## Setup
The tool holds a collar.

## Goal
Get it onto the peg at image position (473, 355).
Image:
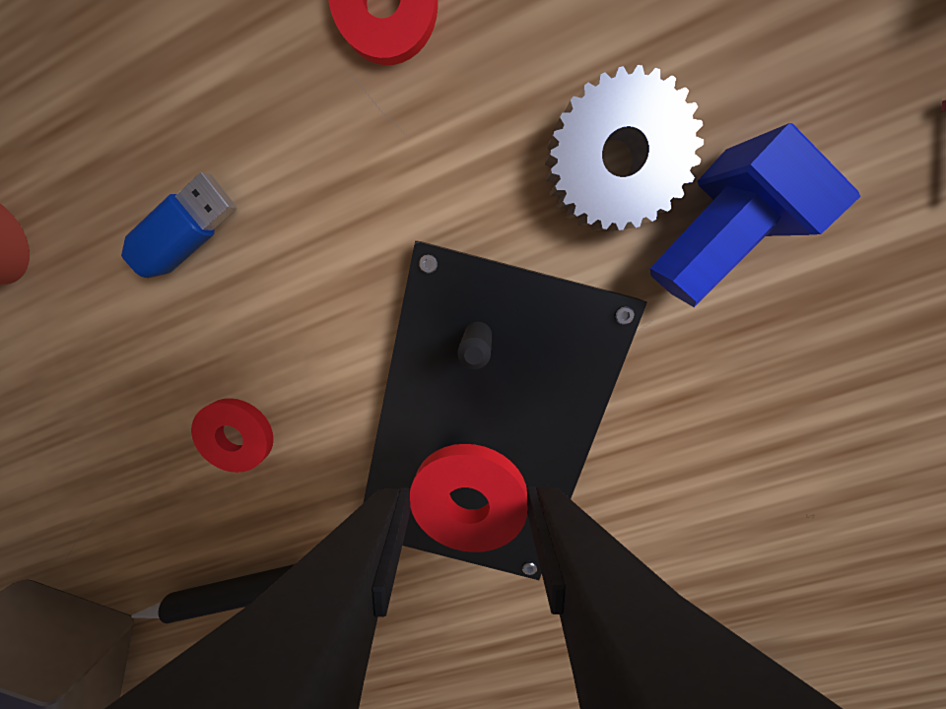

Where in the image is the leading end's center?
(470, 492)
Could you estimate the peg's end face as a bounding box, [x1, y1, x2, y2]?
[464, 346, 483, 364]
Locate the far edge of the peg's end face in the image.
(472, 364)
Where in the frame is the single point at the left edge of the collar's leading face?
(414, 481)
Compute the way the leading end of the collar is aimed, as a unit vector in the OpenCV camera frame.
[0.13, -0.33, 0.94]
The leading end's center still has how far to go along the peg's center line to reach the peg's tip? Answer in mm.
10.7 mm
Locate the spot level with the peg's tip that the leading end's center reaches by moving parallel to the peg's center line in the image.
(472, 468)
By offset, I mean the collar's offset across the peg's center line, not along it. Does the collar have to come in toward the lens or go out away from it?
in
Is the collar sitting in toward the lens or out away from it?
out
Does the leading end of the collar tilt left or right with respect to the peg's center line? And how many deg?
3 degrees right
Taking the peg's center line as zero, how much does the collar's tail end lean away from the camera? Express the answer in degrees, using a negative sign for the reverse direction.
4
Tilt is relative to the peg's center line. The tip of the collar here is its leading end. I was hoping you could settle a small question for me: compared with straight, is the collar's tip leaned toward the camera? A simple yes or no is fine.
Yes
